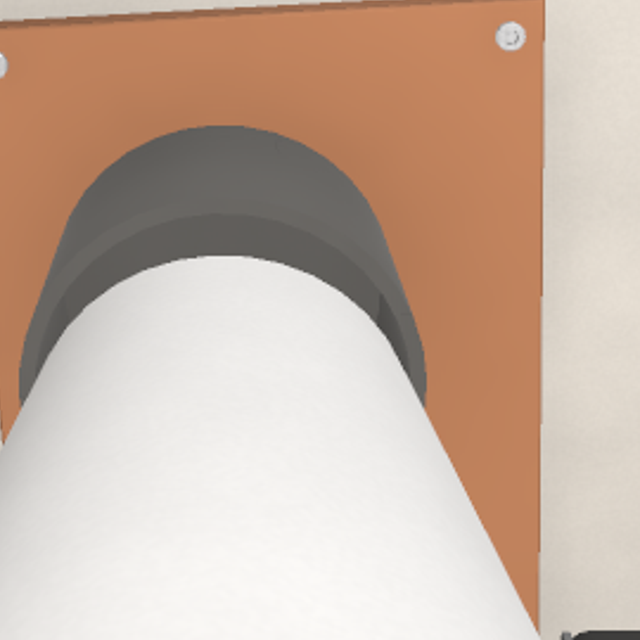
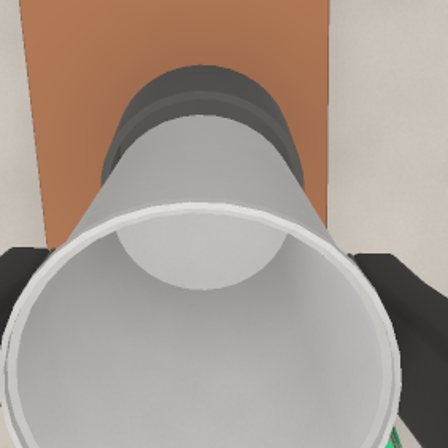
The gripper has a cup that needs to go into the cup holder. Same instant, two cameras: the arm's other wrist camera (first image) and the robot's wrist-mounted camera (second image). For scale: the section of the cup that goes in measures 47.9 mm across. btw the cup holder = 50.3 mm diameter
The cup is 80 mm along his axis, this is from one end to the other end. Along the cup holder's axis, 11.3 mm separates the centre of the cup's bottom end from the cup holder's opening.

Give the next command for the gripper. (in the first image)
It's lined up and straight, so guide it straight in.
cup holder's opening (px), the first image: (222, 391)
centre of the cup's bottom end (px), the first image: (222, 434)
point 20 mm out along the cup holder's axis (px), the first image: (222, 473)
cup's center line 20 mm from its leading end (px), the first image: (222, 530)
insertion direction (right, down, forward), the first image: [0.00, -0.25, 0.97]
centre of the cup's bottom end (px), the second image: (201, 206)
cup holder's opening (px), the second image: (202, 191)
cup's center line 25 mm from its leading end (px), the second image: (201, 247)
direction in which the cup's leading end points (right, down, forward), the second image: [0.01, -0.32, 0.95]
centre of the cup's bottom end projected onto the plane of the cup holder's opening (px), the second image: (202, 191)
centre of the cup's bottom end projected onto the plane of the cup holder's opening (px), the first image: (222, 391)
